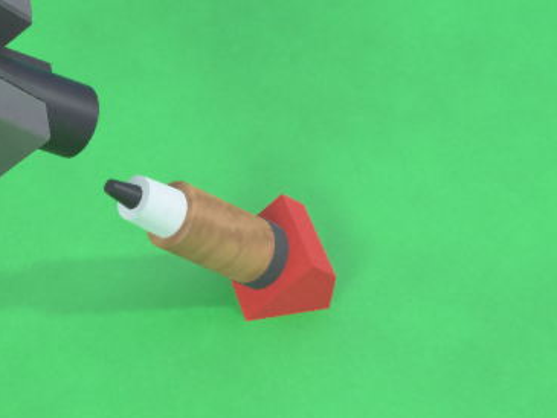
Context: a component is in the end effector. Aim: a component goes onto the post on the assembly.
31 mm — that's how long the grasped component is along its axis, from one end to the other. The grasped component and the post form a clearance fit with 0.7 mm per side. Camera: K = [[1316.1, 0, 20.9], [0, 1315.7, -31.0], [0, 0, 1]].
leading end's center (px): (77, 121)
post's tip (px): (109, 186)
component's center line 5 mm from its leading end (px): (54, 113)
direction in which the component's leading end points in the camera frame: [0.83, 0.33, 0.45]
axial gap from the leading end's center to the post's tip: 21 mm
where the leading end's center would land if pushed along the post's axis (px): (160, 161)

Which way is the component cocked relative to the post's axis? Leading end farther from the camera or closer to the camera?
closer

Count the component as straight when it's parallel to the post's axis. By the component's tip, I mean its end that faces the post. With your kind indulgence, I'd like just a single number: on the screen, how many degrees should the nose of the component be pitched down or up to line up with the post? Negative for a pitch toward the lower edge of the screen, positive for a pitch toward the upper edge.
-6°

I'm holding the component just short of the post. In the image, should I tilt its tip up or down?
Down

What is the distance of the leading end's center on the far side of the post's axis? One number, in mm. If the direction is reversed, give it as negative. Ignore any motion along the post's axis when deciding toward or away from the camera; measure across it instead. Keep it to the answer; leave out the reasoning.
-11

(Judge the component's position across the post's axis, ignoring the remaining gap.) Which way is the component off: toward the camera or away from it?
Toward the camera, 11 mm.
